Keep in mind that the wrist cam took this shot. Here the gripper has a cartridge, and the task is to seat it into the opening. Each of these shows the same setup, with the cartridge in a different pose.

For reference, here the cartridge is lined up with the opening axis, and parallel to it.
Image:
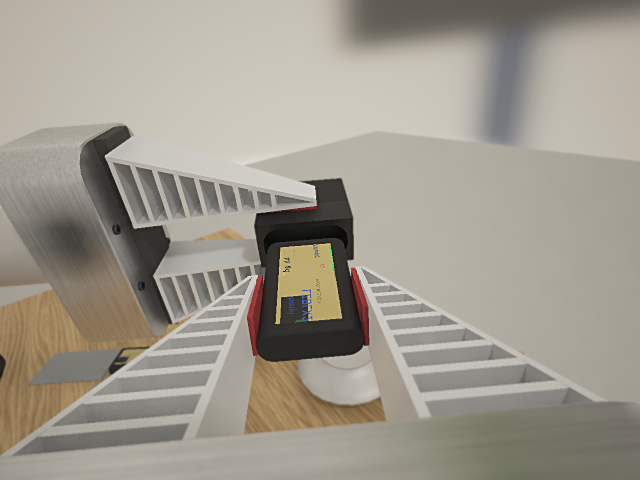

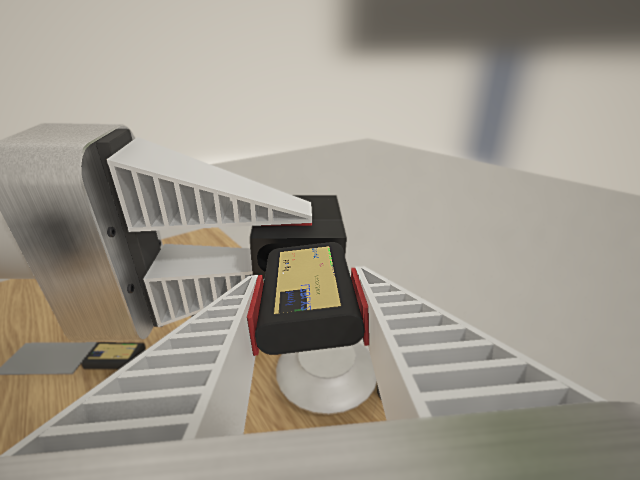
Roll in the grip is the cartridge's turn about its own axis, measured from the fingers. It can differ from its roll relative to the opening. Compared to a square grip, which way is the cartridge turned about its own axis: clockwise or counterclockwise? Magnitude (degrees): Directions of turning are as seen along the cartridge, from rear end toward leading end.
2° counterclockwise
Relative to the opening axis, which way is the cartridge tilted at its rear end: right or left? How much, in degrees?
0°
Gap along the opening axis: 6.6 mm

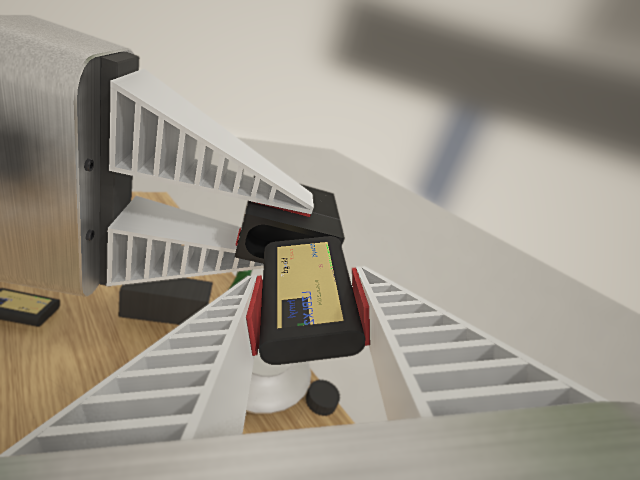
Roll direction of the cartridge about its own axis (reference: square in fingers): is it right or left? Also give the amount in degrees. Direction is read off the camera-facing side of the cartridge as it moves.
0°
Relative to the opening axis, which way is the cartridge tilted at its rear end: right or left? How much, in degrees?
2° right
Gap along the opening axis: 1.3 mm

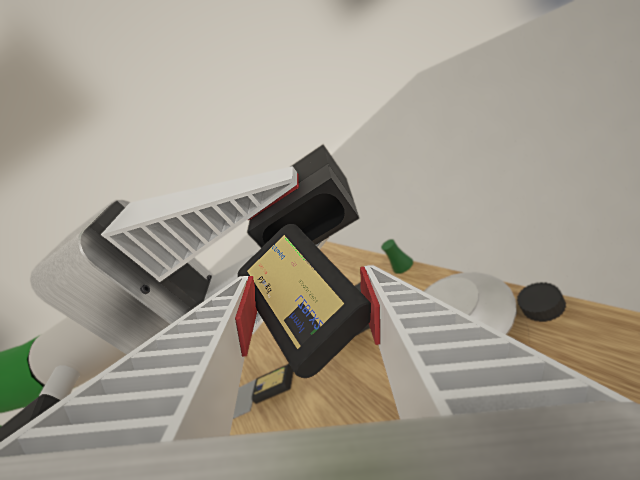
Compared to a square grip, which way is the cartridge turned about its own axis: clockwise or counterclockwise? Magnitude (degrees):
30° counterclockwise
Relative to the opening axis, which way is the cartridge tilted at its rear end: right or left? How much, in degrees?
28° right
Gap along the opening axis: 7.3 mm

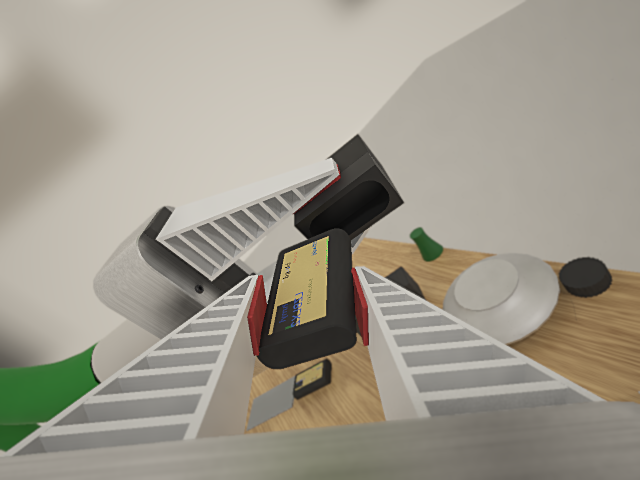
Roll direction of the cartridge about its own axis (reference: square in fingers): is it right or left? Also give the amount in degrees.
25° left
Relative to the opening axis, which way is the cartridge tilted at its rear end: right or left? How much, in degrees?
6° left
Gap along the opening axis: 8.0 mm

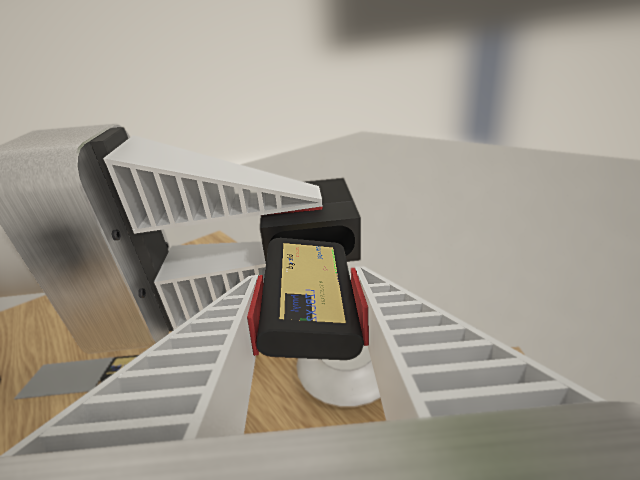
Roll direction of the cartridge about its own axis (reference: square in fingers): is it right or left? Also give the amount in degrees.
12° right
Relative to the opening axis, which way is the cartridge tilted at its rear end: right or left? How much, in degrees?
2° left
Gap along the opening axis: 3.4 mm

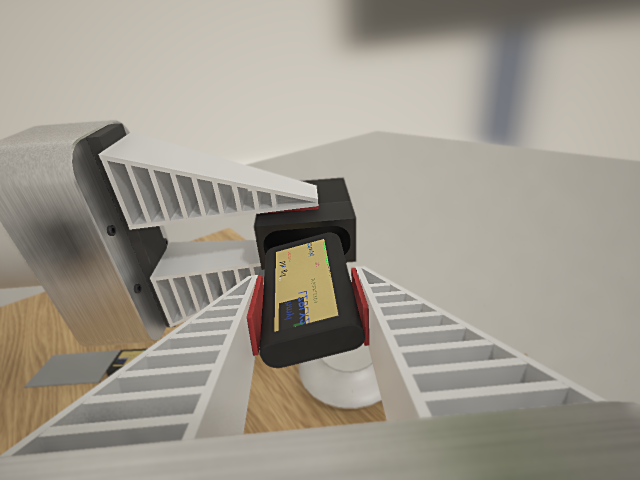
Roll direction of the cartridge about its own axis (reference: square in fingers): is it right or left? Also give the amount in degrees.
12° left
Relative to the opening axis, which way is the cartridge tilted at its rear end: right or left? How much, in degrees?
2° right
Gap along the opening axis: 2.2 mm

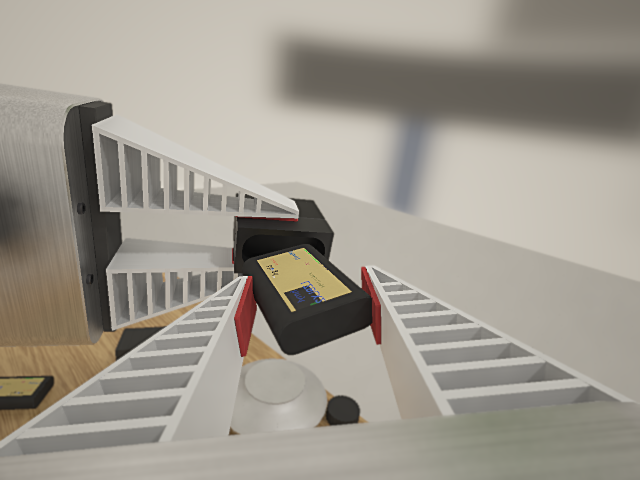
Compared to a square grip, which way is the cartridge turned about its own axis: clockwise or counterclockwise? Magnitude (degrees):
2° counterclockwise
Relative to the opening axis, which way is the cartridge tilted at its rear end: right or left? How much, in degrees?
12° right
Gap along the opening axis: 7.4 mm
